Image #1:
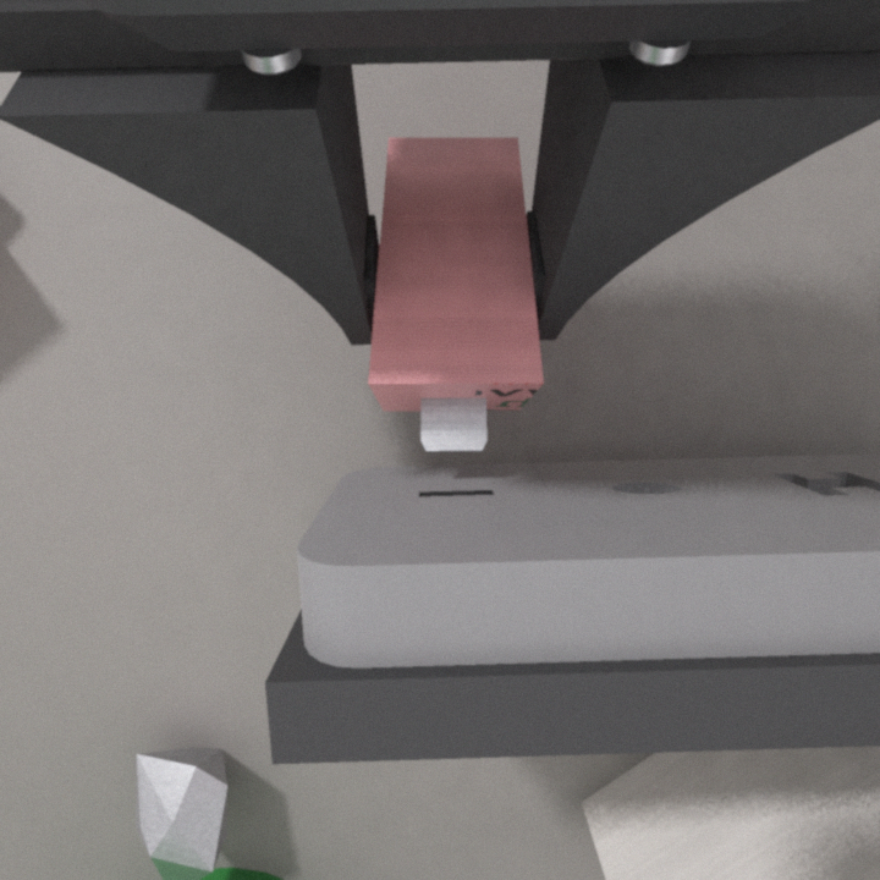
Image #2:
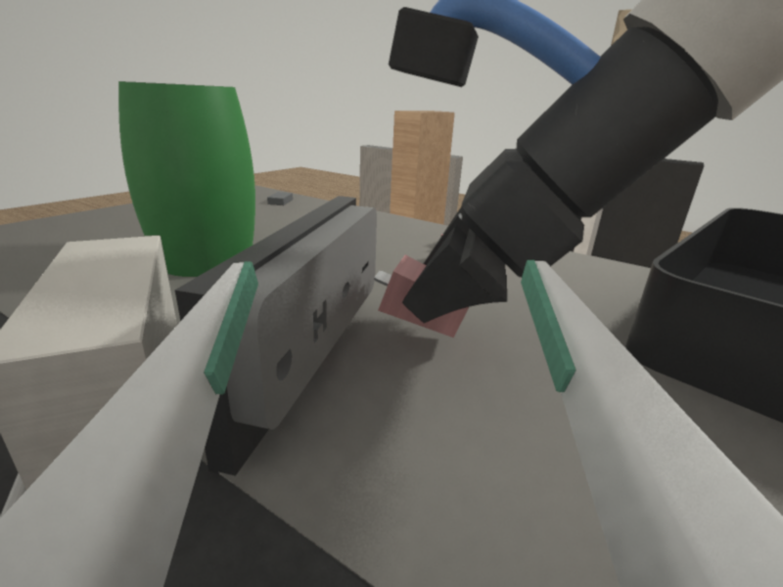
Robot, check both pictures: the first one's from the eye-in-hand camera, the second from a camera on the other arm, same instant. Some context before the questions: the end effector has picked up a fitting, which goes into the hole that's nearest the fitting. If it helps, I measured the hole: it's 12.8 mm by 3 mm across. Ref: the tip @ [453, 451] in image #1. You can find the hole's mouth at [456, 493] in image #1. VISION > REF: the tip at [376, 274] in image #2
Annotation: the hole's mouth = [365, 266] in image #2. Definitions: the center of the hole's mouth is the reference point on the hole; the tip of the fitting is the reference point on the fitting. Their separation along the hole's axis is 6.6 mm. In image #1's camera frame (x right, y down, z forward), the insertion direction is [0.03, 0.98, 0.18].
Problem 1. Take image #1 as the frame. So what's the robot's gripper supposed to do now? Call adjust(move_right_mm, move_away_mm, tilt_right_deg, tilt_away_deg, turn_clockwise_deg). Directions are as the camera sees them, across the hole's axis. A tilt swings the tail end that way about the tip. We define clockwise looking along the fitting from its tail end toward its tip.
adjust(0.2, -4.0, -1, -17, 0)
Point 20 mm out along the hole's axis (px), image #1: [453, 375]
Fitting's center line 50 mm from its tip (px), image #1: [451, 184]
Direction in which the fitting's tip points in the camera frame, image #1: [0.00, 0.99, -0.12]
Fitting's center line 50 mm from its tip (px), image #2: [459, 312]
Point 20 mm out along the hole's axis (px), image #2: [400, 271]
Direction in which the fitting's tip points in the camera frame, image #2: [-0.91, -0.41, 0.08]
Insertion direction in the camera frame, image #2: [-0.97, -0.14, 0.19]
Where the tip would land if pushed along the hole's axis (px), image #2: [365, 273]
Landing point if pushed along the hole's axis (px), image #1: [454, 487]

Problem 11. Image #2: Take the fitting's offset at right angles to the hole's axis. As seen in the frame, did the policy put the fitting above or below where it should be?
Below

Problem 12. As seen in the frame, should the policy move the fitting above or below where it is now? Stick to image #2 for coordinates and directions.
Above

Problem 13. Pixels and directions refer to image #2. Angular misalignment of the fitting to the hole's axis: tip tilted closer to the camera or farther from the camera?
Closer

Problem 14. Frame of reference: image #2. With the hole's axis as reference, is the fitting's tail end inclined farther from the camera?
Yes
